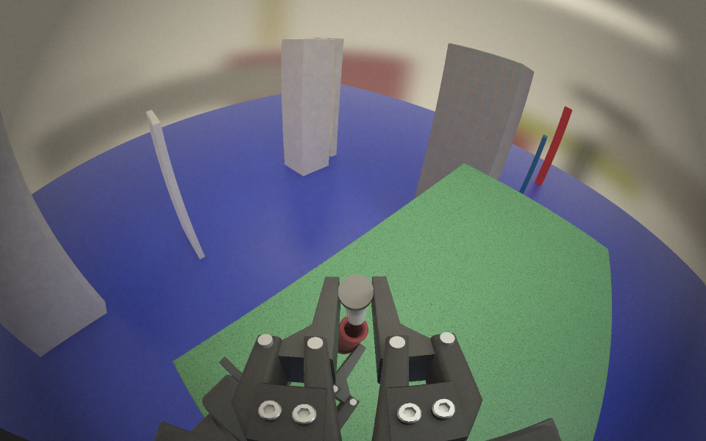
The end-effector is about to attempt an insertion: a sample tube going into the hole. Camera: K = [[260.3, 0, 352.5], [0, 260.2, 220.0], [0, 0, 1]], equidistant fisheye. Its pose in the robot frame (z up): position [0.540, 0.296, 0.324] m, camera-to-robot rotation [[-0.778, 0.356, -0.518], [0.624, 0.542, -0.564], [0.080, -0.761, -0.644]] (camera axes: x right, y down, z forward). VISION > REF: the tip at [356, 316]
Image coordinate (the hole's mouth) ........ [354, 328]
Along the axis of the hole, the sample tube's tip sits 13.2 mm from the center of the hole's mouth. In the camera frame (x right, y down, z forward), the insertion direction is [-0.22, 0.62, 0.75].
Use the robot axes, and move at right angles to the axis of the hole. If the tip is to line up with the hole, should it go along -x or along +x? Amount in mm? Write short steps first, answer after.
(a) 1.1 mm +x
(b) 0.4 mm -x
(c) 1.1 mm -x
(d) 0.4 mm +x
Move right ≈ 1.6 mm, along [-0.80, 0.59, -0.14]
Move toward the bottom of the picture ≈ 4.0 mm, along [0.60, 0.78, -0.18]
x: 1.6 × -0.8 + 4.0 × 0.6 = 1.1 mm
Answer: a

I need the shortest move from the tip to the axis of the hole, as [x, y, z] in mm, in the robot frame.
[1.1, 4.0, -0.9]

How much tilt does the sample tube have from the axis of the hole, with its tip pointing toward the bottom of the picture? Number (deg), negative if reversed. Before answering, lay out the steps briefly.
Tip at [356, 316]
50 mm back along its center line: [355, 299]
If it were straight, that would be at [381, 283]
The difference has a component of 17.1 px toward the bottom of the picture
At about 2.04 px/mm, that's 17.1 / 2.04 = 8.4 mm
Its back end leans asin(8.4 / 50) = 10° that way, so its tip points toward the top of the picture
Answer: -10

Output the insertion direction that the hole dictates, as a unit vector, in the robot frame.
[0.00, -0.23, -0.97]

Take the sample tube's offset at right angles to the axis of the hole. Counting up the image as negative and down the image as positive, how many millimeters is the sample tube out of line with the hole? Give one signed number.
-4.0 mm

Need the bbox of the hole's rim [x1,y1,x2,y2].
[344, 319, 363, 337]

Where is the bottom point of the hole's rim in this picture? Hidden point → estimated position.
[354, 337]

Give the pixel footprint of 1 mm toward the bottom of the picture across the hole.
1.4

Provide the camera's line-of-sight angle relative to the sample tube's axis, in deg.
9°

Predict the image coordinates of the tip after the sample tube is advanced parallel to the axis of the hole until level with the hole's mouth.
[351, 322]

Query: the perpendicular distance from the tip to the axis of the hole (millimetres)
4.3 mm
